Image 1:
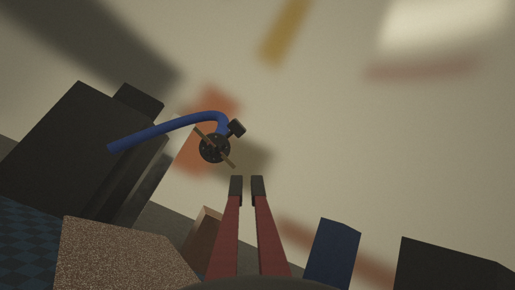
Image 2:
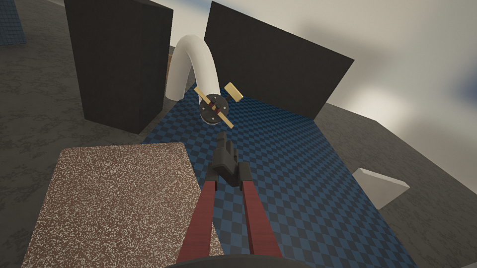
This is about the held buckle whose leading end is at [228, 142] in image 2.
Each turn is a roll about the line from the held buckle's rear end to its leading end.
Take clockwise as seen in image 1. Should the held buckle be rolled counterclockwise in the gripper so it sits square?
yes
